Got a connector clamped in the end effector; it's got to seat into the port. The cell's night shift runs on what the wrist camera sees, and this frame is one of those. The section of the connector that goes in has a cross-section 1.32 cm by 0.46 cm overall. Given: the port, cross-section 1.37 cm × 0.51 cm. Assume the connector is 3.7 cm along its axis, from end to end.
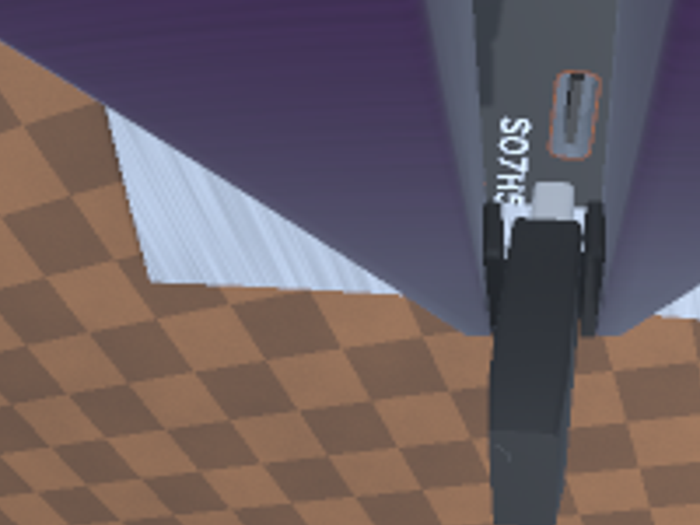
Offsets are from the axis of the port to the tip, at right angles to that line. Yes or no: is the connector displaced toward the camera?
No

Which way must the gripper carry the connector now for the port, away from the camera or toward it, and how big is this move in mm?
Toward the camera, 2 mm.

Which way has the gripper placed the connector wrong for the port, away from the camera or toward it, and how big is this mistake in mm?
Away from the camera, 2 mm.

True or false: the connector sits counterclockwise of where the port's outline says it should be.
True.

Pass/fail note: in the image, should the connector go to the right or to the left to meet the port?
To the right

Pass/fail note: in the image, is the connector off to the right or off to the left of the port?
Off to the left

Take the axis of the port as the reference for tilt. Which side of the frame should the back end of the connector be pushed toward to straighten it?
Right

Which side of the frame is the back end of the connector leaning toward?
Left
